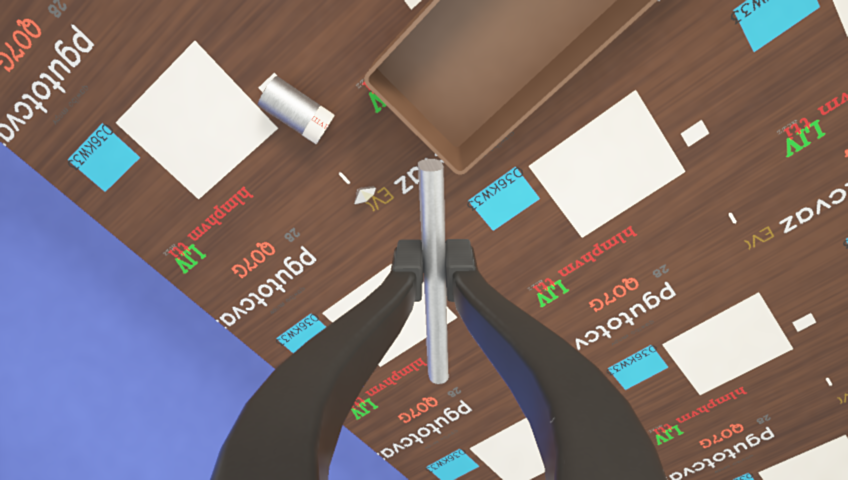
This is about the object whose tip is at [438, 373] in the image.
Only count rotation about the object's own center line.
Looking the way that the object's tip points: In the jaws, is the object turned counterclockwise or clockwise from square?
counterclockwise
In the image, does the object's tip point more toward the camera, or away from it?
away
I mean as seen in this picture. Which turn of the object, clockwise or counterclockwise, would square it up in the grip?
clockwise
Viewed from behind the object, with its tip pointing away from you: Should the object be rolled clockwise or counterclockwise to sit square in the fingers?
clockwise
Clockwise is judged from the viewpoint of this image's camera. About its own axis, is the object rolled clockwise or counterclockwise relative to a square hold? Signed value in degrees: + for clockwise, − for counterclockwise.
-10
